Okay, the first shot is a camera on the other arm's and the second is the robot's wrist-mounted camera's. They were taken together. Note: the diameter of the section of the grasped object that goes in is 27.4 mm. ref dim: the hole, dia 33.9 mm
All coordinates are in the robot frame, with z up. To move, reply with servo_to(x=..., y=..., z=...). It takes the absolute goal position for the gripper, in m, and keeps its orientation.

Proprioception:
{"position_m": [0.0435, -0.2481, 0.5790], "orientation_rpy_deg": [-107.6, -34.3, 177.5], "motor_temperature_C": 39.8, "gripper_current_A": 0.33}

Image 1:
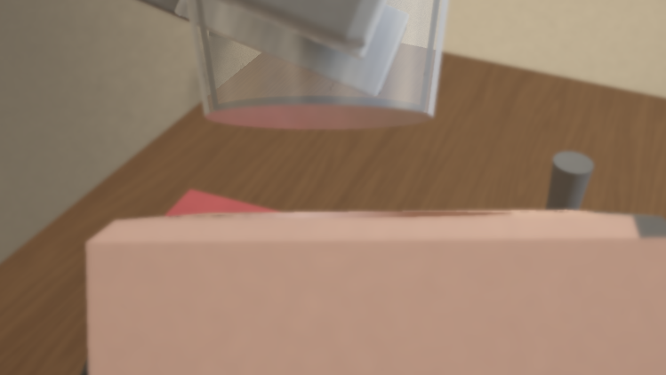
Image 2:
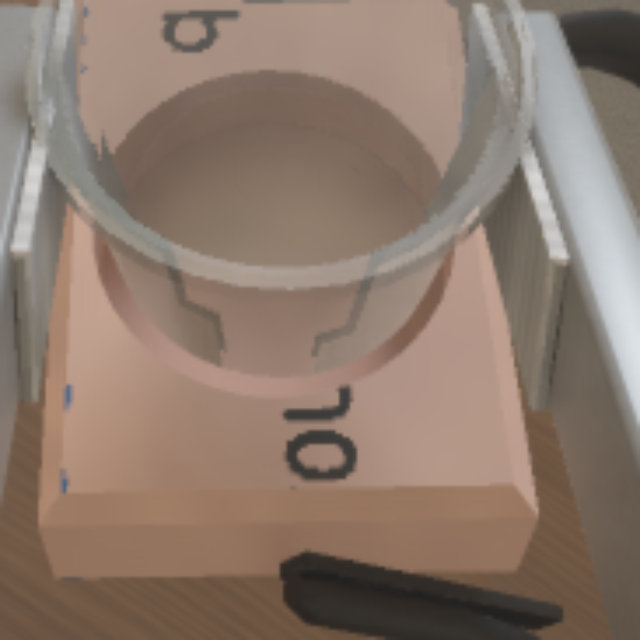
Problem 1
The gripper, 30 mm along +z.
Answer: servo_to(x=0.0435, y=-0.2481, z=0.6090)
